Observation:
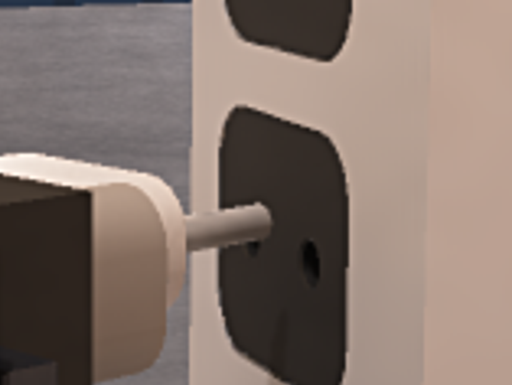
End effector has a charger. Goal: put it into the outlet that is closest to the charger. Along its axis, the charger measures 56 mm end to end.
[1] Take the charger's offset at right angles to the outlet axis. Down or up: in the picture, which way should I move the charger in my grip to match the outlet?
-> down

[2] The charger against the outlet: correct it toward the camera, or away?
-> toward the camera

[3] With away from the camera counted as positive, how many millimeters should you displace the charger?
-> -2.9 mm

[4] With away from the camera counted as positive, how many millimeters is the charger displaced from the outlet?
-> 2.9 mm

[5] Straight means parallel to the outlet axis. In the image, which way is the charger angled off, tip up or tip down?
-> Tip up

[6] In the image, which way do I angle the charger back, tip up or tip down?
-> Tip down

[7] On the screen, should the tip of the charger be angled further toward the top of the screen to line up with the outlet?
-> No

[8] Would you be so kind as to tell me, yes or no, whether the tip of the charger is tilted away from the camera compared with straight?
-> Yes

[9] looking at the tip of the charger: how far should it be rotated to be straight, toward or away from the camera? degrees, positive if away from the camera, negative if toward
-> -22.5°

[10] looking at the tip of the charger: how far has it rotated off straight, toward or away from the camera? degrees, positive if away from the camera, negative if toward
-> +22.5°
